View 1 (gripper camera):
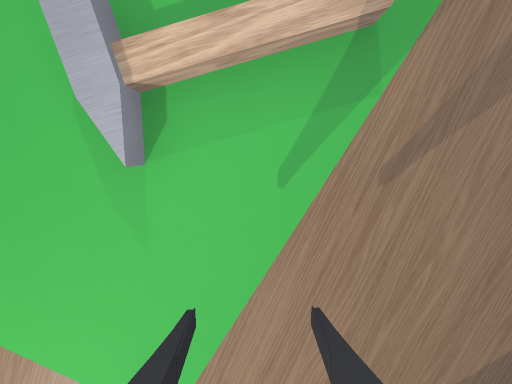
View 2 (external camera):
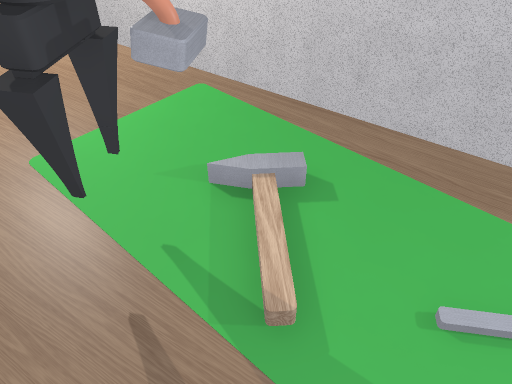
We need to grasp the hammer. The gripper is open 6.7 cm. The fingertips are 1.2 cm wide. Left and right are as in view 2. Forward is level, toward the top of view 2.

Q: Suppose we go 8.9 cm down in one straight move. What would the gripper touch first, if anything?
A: The table
